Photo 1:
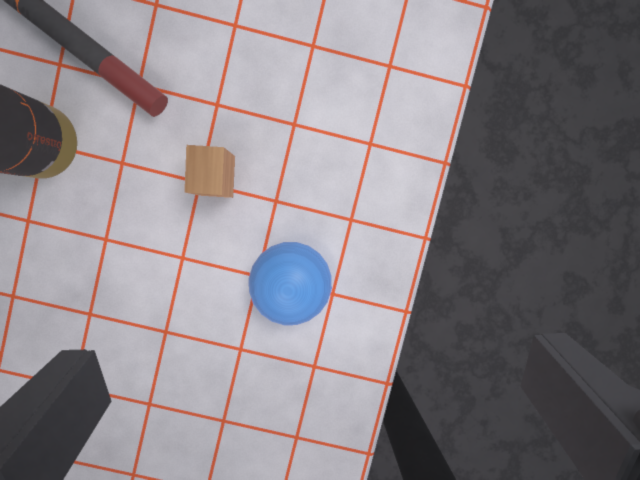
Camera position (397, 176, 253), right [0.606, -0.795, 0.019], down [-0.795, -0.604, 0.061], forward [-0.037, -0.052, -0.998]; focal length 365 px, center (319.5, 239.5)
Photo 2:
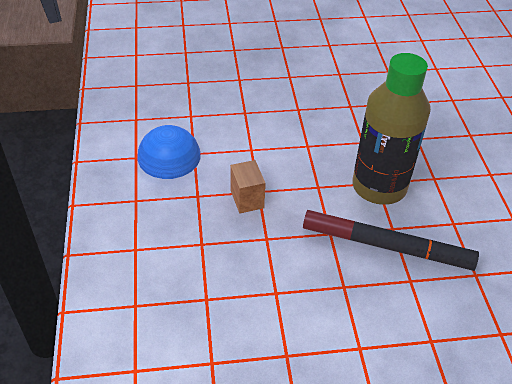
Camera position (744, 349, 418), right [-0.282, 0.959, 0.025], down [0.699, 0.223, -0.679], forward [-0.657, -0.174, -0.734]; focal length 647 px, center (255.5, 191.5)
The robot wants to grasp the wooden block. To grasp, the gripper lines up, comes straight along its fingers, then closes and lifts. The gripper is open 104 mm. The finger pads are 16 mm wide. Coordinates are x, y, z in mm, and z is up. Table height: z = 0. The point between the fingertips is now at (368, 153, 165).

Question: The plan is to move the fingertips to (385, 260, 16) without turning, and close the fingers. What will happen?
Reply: It's held firmly, and lifts cleanly.
